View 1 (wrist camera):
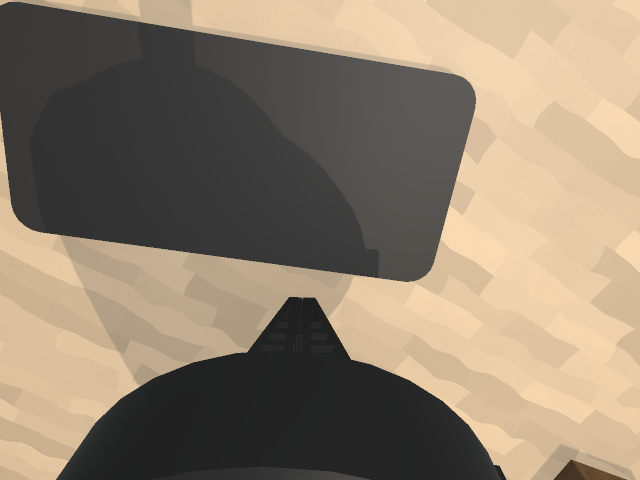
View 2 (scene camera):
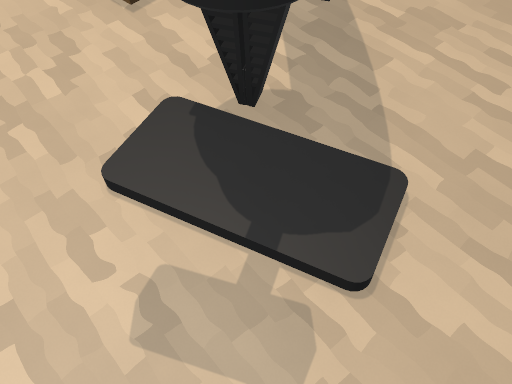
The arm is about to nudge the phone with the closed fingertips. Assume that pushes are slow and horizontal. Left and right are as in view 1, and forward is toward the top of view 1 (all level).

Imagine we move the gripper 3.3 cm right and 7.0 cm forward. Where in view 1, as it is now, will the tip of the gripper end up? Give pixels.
[400, 122]

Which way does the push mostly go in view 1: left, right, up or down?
up

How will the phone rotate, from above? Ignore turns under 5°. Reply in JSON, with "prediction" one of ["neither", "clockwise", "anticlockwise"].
{"prediction": "anticlockwise"}
